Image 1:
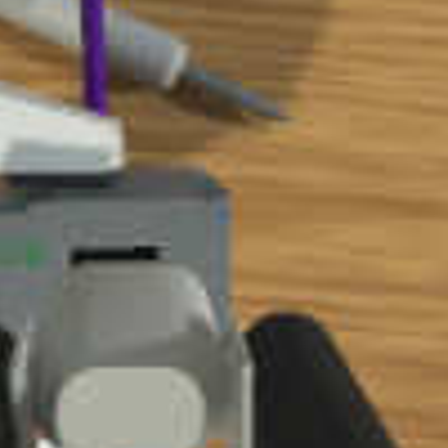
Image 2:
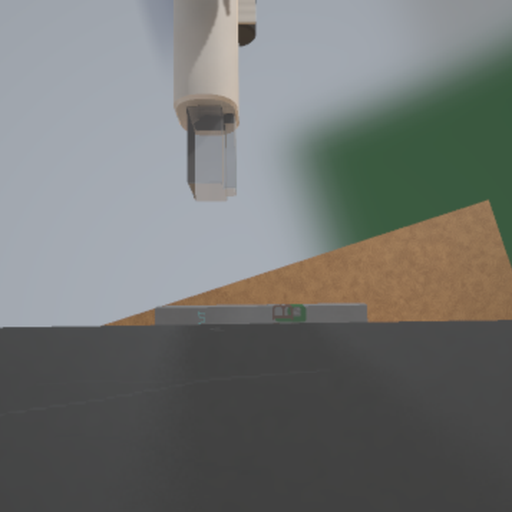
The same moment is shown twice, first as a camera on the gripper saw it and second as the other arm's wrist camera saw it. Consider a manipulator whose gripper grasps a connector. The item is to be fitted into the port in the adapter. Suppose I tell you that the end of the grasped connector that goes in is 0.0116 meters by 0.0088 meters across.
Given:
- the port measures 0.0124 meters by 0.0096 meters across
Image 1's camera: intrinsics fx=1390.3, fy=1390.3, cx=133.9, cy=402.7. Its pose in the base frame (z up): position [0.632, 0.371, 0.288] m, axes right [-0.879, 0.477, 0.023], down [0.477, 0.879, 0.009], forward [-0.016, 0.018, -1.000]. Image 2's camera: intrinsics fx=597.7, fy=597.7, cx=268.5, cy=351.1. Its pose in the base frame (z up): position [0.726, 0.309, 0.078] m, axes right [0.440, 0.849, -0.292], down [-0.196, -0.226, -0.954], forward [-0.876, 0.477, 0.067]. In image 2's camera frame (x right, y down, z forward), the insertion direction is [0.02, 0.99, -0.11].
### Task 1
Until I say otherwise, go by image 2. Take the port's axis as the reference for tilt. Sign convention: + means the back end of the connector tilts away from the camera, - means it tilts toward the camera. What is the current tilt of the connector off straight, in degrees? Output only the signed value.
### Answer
-3

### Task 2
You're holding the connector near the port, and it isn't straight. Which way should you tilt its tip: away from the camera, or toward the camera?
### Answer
toward

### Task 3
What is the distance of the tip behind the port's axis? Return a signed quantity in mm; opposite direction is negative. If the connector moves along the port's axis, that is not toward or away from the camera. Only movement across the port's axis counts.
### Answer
0.5
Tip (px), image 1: (127, 288)
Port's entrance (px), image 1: (115, 274)
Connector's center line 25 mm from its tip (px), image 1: (129, 338)
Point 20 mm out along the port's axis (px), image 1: (124, 305)
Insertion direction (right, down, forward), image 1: [-0.06, -0.28, 0.96]
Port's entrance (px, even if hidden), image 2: (226, 321)
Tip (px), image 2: (208, 192)
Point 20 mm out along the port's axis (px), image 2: (225, 220)
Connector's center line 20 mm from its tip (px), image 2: (207, 94)
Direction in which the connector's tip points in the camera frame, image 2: [0.01, 1.00, -0.05]
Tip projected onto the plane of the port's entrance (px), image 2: (208, 322)
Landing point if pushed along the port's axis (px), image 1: (116, 250)
